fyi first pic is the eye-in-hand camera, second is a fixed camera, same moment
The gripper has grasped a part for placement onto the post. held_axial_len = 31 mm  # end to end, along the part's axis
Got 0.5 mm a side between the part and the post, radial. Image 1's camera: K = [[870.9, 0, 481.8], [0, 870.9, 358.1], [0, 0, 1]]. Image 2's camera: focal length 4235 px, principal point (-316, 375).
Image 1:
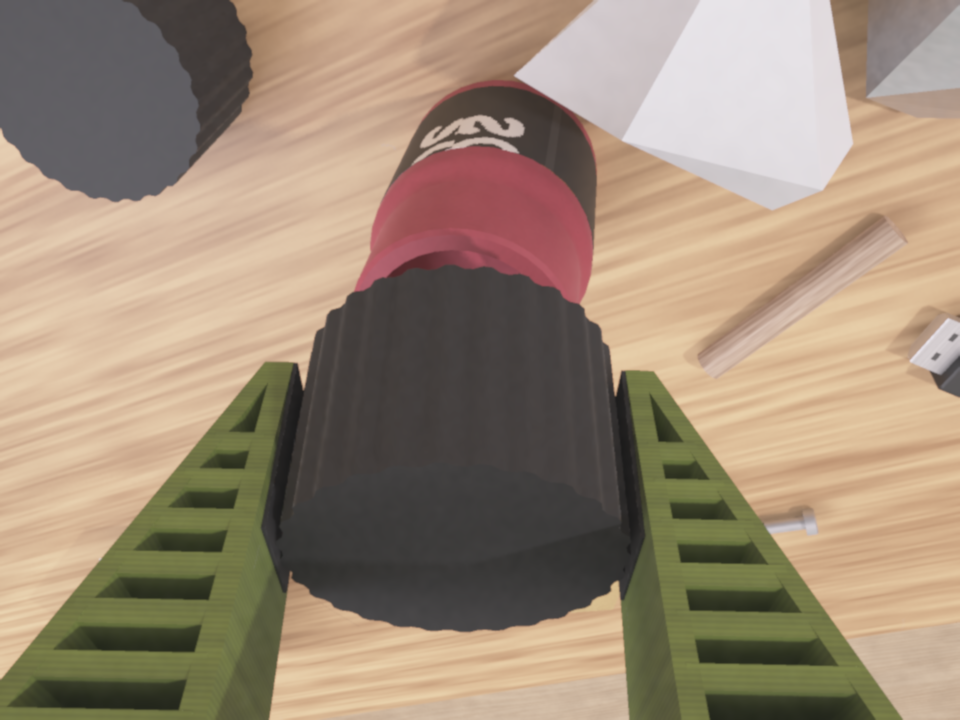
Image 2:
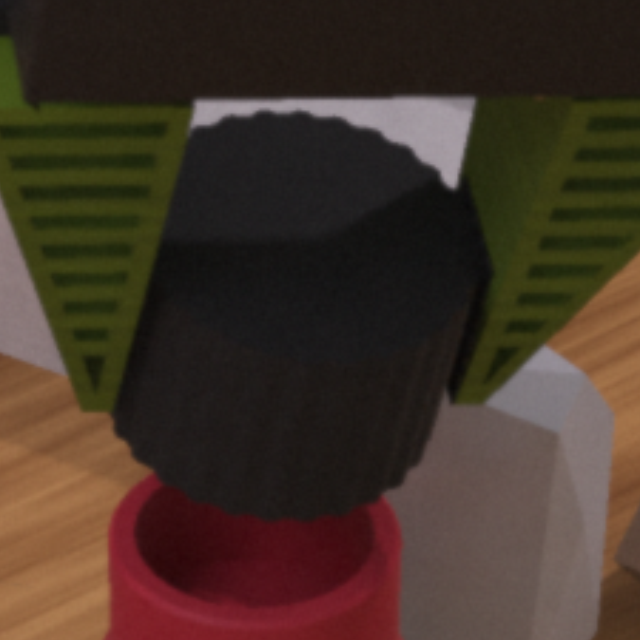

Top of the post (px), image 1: (461, 332)
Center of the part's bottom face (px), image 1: (461, 373)
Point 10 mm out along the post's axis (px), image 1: (452, 367)
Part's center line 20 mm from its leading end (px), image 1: (457, 486)
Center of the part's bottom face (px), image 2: (265, 392)
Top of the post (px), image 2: (254, 531)
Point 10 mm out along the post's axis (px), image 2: (254, 473)
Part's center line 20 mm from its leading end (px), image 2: (291, 291)
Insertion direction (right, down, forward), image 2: [0.07, 0.80, 0.59]
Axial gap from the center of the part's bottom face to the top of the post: 18.8 mm
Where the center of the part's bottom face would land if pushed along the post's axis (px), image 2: (264, 503)
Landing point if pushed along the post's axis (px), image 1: (477, 305)
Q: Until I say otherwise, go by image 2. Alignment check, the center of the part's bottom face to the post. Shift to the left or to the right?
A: Left
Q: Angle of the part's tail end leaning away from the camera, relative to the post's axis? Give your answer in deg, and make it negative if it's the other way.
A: -11
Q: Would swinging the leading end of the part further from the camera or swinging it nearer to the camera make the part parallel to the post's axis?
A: Nearer
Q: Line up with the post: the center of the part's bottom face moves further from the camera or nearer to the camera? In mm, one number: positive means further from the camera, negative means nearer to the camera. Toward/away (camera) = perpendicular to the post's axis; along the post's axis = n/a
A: -6.2
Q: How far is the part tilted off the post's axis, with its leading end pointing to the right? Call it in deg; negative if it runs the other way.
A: -9
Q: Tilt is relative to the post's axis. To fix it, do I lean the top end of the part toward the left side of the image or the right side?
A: Left side
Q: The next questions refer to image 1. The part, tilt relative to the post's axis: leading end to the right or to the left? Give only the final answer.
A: Left
